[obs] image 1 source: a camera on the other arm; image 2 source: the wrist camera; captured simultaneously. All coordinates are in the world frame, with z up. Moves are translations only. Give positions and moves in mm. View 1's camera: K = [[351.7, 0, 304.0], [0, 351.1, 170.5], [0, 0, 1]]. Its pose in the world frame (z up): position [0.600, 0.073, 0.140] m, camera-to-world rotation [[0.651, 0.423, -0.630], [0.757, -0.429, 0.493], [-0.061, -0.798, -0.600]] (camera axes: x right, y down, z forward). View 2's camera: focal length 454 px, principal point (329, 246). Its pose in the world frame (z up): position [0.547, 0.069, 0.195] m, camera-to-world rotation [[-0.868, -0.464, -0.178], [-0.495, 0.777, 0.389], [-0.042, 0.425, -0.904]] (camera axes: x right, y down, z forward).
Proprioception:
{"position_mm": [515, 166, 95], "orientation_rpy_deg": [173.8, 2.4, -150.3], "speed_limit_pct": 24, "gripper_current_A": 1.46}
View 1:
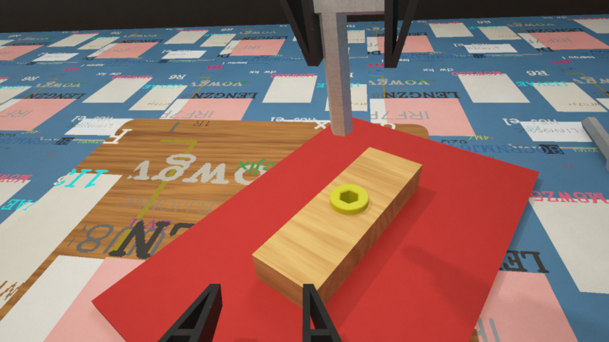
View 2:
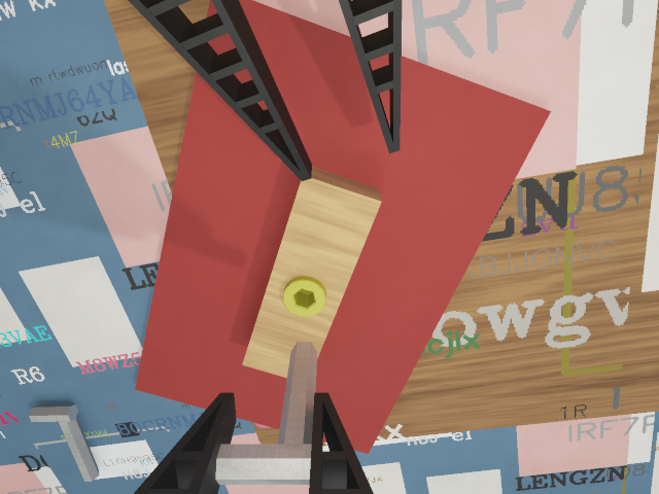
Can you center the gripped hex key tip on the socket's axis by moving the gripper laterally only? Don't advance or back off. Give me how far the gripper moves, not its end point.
[3, 3, 0]
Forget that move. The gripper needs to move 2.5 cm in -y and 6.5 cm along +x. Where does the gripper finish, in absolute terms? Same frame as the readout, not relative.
[580, 141, 95]
